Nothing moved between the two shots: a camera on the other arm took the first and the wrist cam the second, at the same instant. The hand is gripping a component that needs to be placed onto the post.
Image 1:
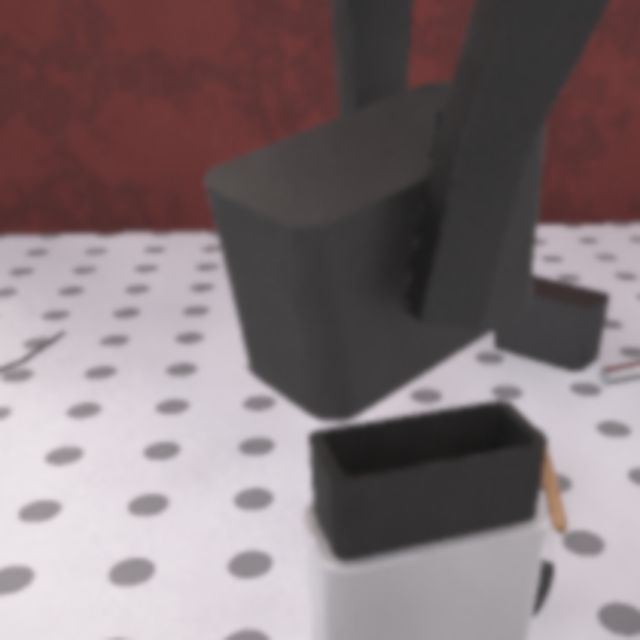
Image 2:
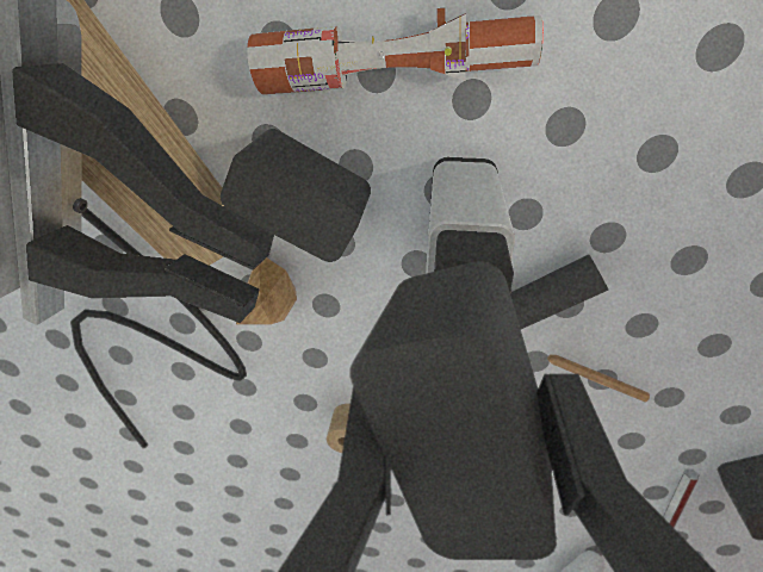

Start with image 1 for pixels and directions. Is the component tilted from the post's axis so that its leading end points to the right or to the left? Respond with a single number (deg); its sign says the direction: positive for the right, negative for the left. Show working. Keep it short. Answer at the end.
Leading end at (394, 332)
30 mm back along its center line: (382, 144)
If it were straight, that would be at (396, 132)
The difference has a component of 12.5 px to the left
At about 7.1 px/mm, that's 12.5 / 7.1 = 1.8 mm
Its back end leans asin(1.8 / 30) = 3° that way, so its leading end points to the right
So: 3
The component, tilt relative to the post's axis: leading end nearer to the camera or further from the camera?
Further
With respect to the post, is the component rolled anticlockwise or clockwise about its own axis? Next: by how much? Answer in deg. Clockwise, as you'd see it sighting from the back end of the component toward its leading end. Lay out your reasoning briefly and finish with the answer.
Across its leading end, its midline runs from (282, 398) to (490, 276)
Matched to the post, that would run from (256, 367) to (523, 299)
So it's rolled about 23° anticlockwise
So: 23° anticlockwise
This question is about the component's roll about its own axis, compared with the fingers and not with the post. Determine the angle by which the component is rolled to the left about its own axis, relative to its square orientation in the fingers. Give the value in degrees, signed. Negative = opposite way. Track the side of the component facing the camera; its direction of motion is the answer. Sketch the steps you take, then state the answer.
Across its leading end, its midline runs from (282, 398) to (490, 276)
Square in the fingers, that would run from (257, 370) to (520, 297)
So it's rolled about 21° to the right
So: -21
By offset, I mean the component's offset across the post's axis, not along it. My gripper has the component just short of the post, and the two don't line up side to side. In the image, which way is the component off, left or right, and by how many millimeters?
Left, 6.5 mm
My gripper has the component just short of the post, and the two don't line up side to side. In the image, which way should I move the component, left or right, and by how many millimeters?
Right, 6.5 mm
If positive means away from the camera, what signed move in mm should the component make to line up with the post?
+2.4 mm
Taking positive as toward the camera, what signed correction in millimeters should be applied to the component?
-2.4 mm
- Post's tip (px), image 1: (428, 437)
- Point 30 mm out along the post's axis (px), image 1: (435, 277)
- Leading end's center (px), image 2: (473, 364)
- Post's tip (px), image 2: (466, 330)
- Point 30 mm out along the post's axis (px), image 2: (470, 414)
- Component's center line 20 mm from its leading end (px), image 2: (462, 422)
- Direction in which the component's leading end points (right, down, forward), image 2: [0.26, -0.42, 0.87]
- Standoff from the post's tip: 21.4 mm
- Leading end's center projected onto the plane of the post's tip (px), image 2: (469, 309)
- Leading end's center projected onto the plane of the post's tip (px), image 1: (393, 443)
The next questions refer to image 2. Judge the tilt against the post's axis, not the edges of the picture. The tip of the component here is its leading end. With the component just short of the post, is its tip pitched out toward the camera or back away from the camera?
Back away from the camera
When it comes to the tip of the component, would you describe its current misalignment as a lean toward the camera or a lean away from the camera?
Away
